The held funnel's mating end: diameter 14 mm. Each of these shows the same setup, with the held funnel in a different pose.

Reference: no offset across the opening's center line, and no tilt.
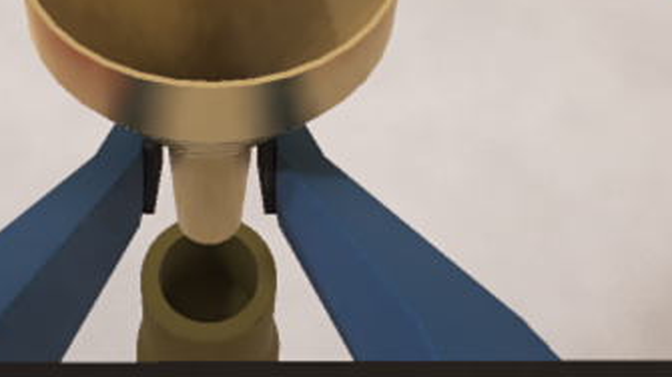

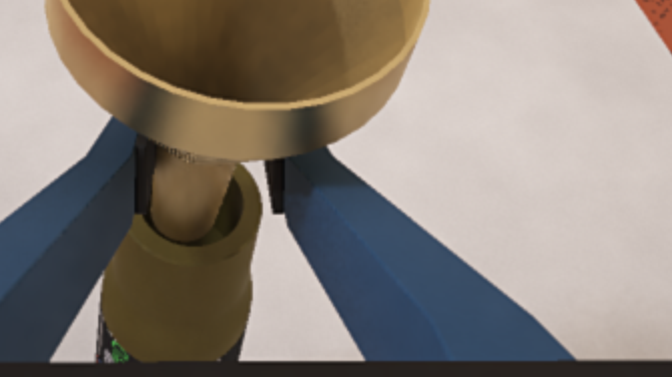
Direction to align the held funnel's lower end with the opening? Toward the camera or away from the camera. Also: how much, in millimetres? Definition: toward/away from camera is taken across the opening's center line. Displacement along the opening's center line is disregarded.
away, 3.0 mm

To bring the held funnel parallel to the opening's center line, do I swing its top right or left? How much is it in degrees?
left, 2°

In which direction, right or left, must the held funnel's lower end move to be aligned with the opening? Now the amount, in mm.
right, 1.1 mm

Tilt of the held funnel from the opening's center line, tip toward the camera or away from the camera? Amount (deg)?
away, 5°
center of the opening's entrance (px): (191, 199)

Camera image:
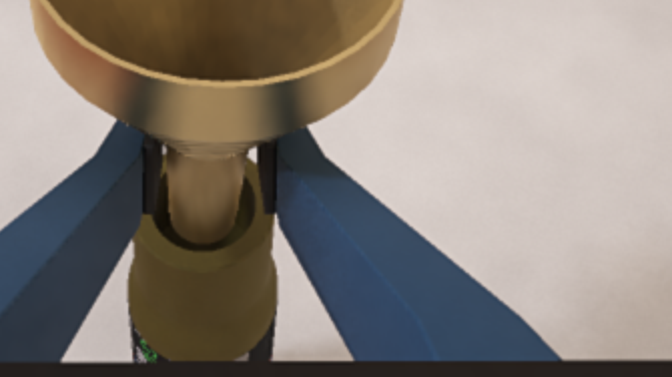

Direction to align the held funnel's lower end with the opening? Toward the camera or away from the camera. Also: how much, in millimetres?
away, 2.6 mm

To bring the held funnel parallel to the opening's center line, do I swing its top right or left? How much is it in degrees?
left, 2°

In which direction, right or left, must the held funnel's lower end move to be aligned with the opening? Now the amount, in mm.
0.0 mm

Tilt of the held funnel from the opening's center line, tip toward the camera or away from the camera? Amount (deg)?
0°
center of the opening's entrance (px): (203, 203)

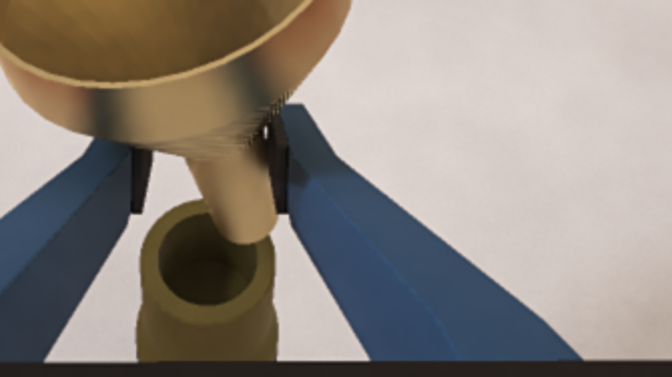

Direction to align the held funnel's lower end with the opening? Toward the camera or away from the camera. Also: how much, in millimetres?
away, 2.0 mm

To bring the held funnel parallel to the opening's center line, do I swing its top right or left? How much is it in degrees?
right, 12°

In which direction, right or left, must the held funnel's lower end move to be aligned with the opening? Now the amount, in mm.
left, 6.7 mm

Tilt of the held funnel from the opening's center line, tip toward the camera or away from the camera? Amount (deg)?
0°
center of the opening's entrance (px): (207, 257)
